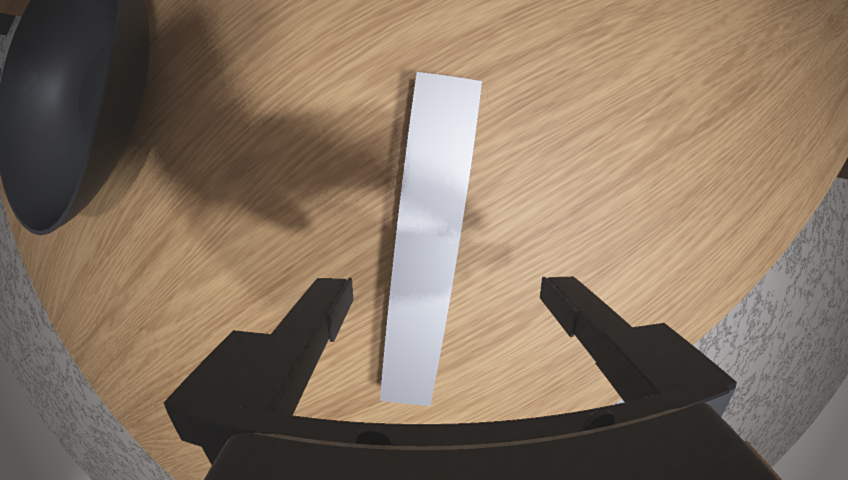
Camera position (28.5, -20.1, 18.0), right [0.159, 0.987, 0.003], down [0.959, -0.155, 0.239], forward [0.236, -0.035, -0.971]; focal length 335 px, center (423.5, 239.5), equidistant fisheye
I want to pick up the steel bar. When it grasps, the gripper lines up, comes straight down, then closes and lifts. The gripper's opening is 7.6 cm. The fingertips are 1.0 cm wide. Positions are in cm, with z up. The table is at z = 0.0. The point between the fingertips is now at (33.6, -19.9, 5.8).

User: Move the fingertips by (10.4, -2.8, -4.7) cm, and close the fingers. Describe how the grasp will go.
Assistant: The fingers miss it, and close on air.

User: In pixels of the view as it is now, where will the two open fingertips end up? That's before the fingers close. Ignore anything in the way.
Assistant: (364, 409) and (478, 408)

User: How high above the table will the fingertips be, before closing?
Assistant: 1.1 cm

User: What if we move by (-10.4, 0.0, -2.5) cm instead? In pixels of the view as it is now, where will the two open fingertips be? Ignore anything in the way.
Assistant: (324, 49) and (493, 47)

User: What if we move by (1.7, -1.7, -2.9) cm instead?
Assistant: (340, 303) and (491, 303)

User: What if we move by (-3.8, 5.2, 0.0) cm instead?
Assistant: (471, 171) and (643, 181)
